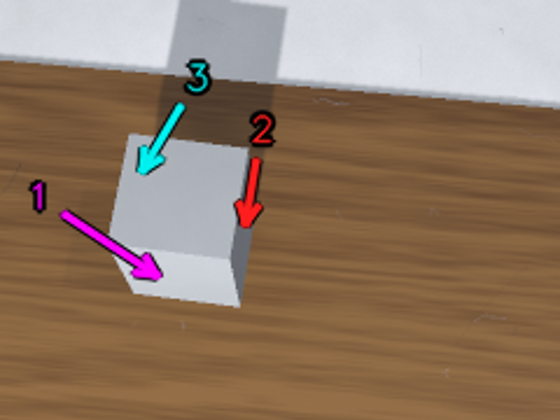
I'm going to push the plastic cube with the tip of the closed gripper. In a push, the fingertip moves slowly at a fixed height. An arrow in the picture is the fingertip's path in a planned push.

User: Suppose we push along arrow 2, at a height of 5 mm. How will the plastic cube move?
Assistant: It slides, and turns clockwise by about 25° (seen from above).
